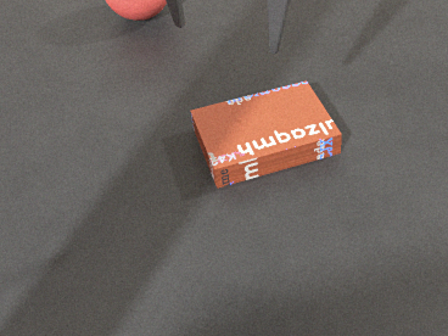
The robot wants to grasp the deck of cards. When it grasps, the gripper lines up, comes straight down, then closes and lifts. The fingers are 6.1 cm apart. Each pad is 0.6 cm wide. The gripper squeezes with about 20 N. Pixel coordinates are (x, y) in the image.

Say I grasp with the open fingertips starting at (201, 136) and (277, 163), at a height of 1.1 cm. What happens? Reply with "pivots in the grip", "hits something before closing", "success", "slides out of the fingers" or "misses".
hits something before closing
